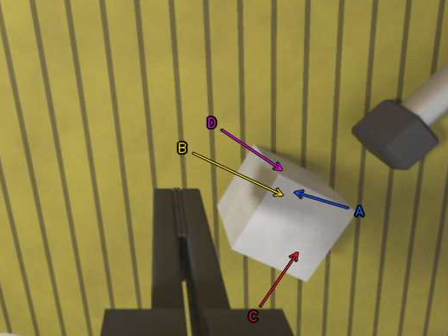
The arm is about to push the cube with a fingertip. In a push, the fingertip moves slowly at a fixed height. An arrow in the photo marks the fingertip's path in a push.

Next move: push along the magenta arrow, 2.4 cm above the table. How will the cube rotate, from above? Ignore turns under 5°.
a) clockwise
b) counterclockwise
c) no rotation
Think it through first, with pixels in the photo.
The push goes from (221, 130) to (281, 169).
In the photo, it goes mostly right.
The center of mass is at (278, 208).
The push's line passes above the center of mass.
Pushing right, above the center of mass, turns it clockwise.
Answer: a
